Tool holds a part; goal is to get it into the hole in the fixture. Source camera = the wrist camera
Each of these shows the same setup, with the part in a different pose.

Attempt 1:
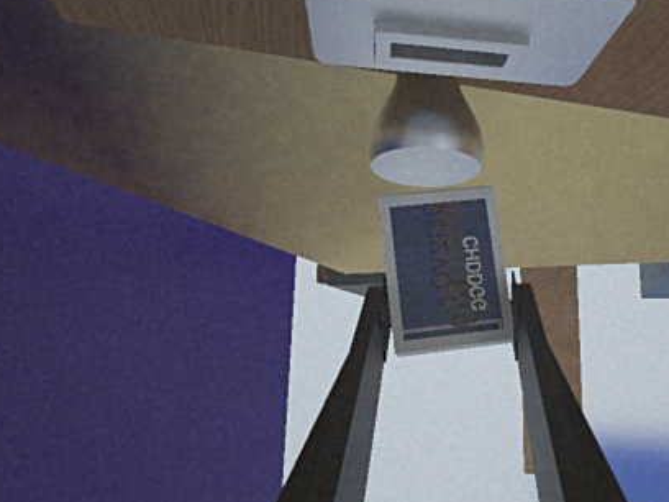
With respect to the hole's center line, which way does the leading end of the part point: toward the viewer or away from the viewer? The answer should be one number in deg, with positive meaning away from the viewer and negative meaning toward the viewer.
-2
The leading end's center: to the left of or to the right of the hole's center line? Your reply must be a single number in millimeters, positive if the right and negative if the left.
-4.5
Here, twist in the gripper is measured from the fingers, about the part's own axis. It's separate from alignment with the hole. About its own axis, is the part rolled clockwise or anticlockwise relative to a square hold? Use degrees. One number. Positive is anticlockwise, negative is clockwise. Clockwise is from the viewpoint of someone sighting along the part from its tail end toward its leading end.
-7
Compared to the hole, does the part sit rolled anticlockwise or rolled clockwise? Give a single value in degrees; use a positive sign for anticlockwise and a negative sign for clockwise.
+3
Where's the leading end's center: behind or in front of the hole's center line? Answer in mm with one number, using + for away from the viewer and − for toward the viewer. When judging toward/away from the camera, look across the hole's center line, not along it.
+1.6

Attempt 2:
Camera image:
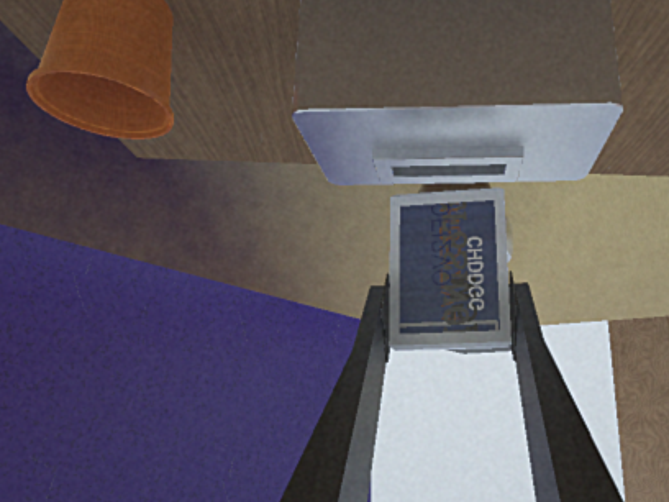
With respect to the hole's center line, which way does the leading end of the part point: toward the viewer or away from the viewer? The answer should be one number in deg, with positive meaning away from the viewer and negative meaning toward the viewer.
0
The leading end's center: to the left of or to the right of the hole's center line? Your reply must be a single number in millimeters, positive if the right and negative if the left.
-0.5
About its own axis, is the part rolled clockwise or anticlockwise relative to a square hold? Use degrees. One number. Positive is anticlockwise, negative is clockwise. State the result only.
+6
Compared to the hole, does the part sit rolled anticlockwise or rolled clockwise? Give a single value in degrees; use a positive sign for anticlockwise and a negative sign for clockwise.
+6
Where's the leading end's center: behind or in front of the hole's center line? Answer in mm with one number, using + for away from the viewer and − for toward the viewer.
-6.2

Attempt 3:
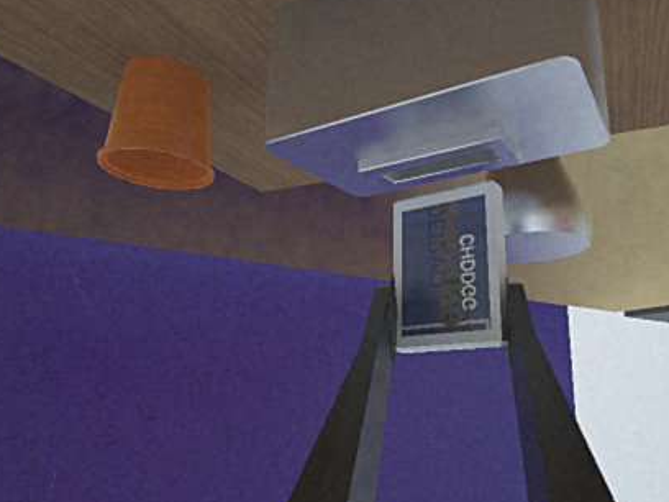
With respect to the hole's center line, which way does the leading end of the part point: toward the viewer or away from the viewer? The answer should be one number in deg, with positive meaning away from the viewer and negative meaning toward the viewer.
0
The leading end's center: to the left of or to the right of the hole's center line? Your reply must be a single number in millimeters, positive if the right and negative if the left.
+2.2
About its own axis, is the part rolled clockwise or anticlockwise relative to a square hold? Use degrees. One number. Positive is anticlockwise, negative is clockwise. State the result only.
+28
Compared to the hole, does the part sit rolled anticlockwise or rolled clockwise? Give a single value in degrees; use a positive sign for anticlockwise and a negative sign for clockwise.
+2
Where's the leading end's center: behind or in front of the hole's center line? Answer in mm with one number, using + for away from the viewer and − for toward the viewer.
+4.4

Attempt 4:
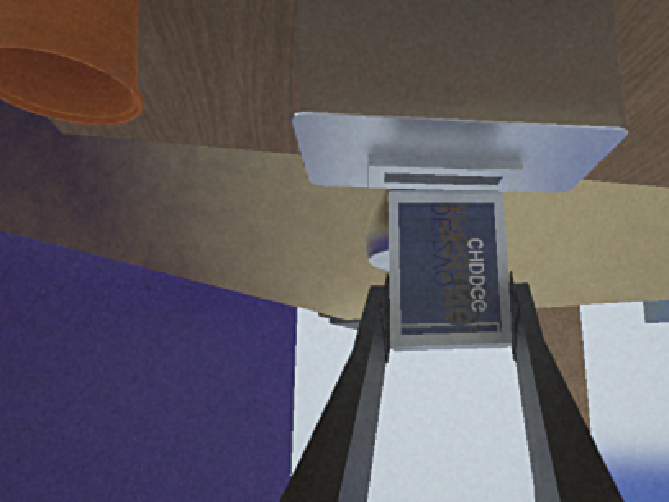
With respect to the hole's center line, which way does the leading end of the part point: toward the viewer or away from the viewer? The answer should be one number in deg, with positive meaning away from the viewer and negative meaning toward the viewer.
0
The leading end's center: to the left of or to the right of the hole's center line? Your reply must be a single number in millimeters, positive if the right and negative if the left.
+0.6
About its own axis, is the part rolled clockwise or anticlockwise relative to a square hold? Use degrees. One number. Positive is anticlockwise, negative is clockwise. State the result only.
-8
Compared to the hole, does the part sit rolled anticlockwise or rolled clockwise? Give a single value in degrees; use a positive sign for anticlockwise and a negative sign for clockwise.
+2
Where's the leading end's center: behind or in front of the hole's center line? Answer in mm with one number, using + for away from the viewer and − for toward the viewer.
-3.9
